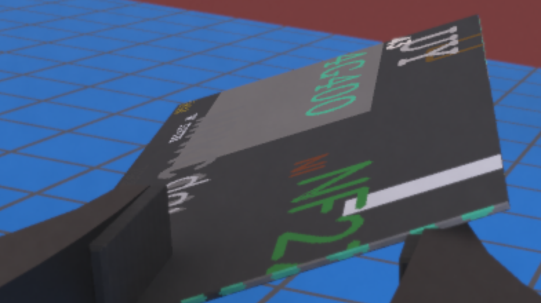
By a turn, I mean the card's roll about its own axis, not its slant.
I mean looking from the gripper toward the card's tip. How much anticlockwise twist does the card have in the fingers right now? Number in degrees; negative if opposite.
18
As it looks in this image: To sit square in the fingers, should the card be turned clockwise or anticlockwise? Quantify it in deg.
clockwise, 18 deg
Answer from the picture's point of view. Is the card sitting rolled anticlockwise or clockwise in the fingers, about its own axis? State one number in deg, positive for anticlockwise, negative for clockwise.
18
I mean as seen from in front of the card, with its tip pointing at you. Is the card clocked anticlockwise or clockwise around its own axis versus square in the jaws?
clockwise
